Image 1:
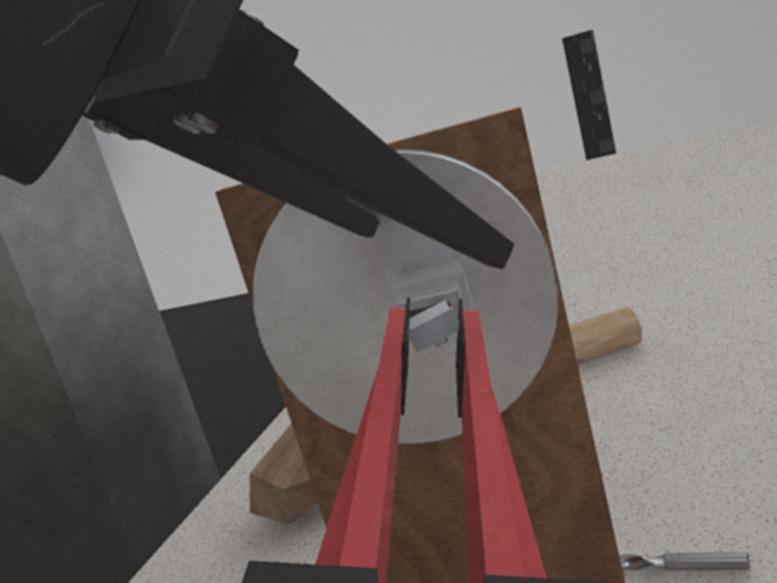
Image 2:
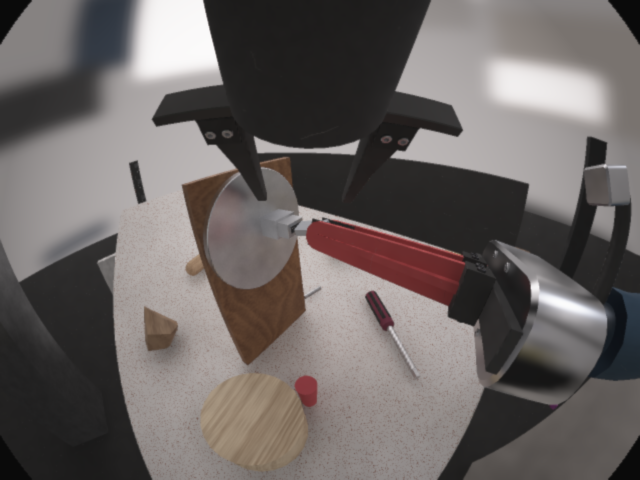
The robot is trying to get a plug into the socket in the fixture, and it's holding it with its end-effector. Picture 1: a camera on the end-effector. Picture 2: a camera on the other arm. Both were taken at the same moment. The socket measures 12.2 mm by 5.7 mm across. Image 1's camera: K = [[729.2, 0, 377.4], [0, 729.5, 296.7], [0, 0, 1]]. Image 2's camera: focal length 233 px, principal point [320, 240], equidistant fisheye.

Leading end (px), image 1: [430, 318]
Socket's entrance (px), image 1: [431, 315]
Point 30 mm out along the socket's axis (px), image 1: [426, 351]
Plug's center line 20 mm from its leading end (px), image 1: [433, 328]
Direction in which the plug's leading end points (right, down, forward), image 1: [0.03, -0.10, 0.99]
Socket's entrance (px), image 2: [296, 227]
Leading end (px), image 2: [298, 228]
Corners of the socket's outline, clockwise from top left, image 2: [290, 227], [300, 221], [301, 228], [291, 234]
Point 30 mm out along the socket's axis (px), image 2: [329, 235]
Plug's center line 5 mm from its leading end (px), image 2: [304, 228]
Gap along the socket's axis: 3 mm
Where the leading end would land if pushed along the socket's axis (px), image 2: [296, 227]
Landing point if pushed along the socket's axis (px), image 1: [431, 315]
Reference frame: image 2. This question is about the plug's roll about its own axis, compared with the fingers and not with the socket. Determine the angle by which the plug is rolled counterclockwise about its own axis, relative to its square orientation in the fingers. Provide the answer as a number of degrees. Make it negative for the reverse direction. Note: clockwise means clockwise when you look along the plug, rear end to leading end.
30
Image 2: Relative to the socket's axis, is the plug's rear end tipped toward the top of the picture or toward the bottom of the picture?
Up
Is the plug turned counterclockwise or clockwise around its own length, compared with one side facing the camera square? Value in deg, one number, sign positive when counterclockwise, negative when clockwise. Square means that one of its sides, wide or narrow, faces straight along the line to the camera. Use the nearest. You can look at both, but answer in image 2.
35
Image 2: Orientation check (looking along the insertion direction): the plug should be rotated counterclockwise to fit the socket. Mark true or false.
False
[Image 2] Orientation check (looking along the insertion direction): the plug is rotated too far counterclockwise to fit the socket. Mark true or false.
True
